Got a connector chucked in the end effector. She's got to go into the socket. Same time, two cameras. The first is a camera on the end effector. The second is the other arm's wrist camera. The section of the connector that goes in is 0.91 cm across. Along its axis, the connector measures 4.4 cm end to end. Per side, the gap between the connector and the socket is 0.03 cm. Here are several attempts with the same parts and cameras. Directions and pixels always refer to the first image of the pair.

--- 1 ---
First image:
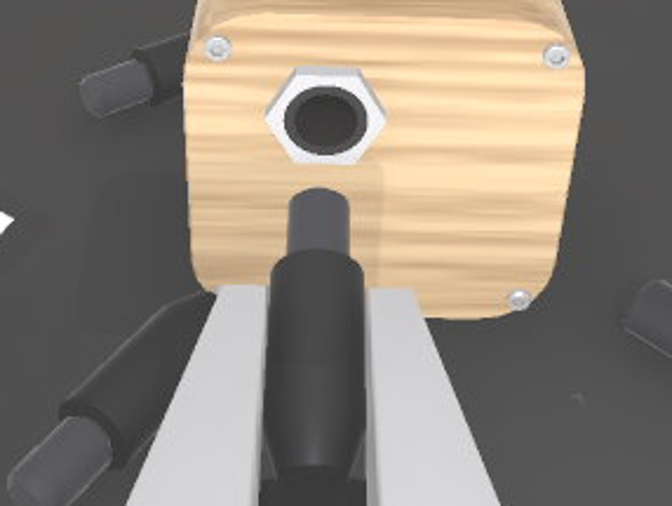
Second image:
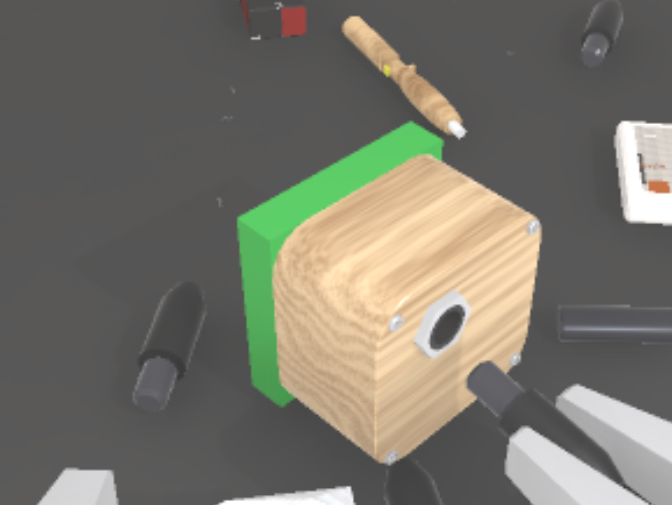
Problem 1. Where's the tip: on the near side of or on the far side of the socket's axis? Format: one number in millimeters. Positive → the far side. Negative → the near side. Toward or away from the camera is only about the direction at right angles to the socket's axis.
+7.0

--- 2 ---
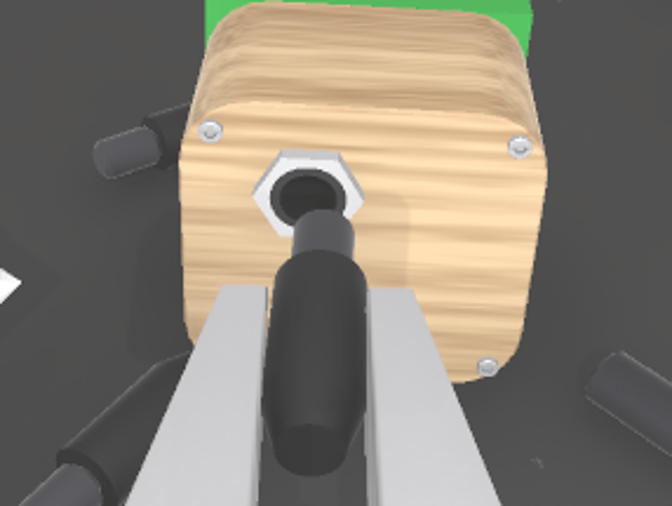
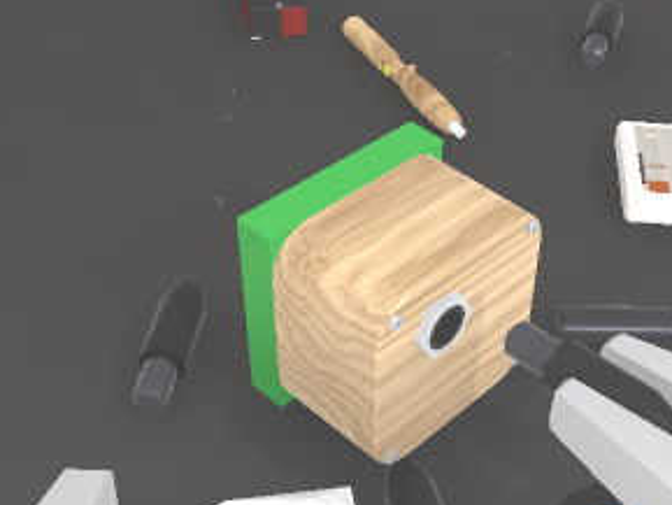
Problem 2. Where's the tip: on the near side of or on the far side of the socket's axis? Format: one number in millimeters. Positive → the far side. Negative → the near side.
-7.6

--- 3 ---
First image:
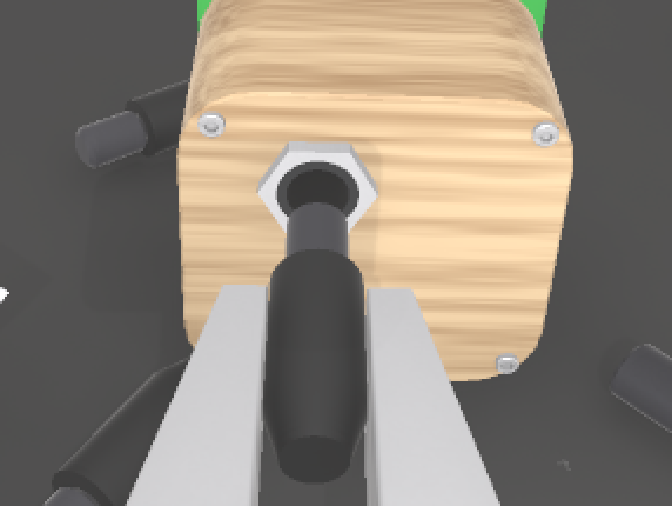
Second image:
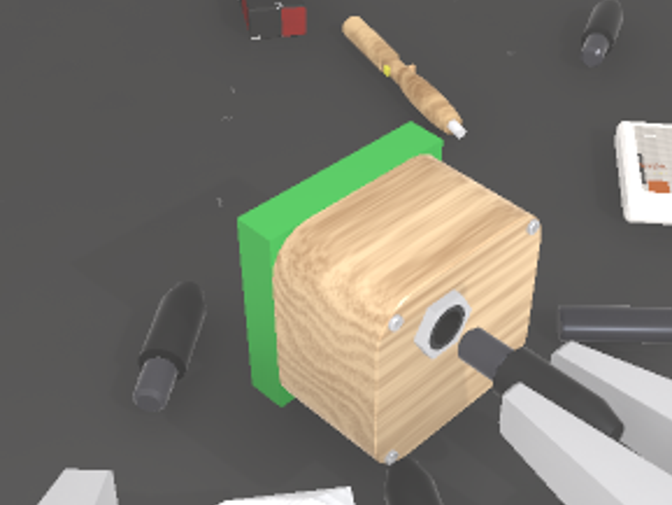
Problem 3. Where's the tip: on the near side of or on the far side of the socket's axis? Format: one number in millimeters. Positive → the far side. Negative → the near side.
0.0
